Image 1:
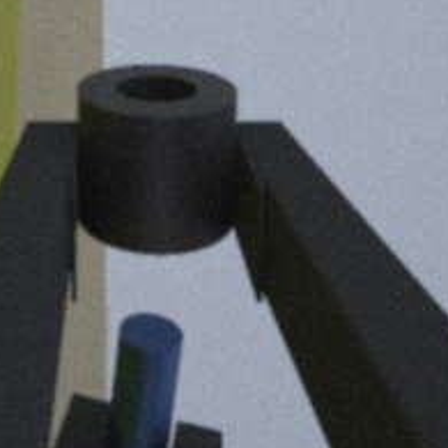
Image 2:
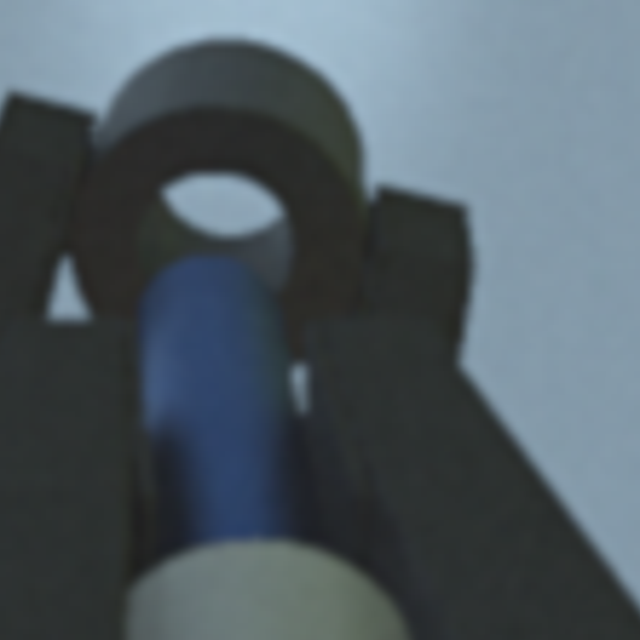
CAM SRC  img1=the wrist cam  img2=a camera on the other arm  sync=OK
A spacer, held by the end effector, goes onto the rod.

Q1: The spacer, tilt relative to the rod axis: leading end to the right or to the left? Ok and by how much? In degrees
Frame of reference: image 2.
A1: 6° left

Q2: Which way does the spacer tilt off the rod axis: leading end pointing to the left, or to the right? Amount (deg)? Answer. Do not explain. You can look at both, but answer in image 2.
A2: 6° left

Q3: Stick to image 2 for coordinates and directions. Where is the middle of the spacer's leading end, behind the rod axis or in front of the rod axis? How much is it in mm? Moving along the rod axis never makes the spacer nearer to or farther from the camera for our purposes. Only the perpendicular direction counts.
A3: 1.6 mm behind

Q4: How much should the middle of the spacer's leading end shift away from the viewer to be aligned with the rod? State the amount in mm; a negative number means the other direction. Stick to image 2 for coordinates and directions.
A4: -1.6

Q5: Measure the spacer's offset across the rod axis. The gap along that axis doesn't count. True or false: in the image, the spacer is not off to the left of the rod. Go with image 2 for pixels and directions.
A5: True
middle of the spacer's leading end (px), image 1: (155, 217)
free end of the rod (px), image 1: (151, 331)
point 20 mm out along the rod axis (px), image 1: (165, 219)
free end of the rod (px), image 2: (209, 324)
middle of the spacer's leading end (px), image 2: (215, 248)
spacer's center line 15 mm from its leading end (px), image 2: (225, 190)
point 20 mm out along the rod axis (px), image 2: (198, 234)
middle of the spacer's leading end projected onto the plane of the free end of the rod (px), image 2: (229, 342)
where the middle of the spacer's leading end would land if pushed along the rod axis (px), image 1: (141, 334)

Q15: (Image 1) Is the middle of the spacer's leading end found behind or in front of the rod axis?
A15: in front

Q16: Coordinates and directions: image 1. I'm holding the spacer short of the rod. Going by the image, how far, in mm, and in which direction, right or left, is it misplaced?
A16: 1.6 mm, left

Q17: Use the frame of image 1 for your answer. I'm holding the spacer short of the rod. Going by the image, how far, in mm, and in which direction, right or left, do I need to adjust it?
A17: 1.6 mm, right

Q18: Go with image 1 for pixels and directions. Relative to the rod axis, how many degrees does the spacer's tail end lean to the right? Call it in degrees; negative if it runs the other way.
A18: -6
